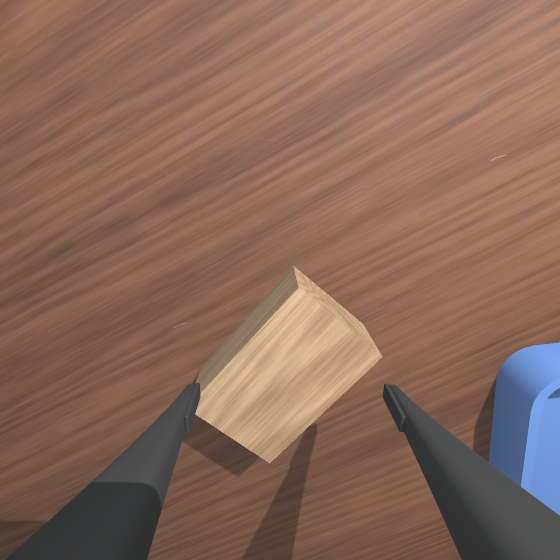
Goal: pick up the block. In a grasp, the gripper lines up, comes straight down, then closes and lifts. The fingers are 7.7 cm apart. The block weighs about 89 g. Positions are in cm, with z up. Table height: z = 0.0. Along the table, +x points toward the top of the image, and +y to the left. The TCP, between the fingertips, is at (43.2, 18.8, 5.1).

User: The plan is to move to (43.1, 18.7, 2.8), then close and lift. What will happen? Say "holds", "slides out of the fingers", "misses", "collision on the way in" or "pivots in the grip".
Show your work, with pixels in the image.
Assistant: Open fingertips: (210, 364) and (370, 364)
Their height above the table: 2.8 cm
Way in: clear.
The fingers overlap it by 0.7 cm from their tips.
Width at the pads: 6.8 cm
Once gripped, the pads press on it about 25° from head-on.
Weight: about 89 g
Center of mass: (281, 362), 0.8 cm horizontally from the middle of where it's gripped
The pads can hold that.
Answer: holds
